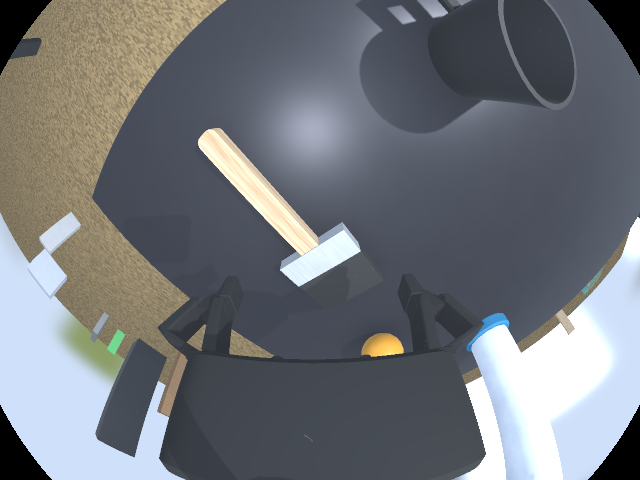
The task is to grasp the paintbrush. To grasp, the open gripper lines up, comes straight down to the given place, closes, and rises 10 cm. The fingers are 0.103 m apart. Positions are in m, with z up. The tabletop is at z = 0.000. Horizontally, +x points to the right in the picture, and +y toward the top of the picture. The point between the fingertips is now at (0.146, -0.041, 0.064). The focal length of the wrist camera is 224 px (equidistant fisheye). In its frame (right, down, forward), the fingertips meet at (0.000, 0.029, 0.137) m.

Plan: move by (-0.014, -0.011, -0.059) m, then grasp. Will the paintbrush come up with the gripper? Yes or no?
No

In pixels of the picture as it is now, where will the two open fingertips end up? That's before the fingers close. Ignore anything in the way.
(246, 248) and (362, 247)

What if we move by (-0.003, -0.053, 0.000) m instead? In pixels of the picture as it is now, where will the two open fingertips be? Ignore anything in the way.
(253, 331) and (380, 330)

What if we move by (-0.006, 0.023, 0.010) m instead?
(218, 268) and (403, 266)
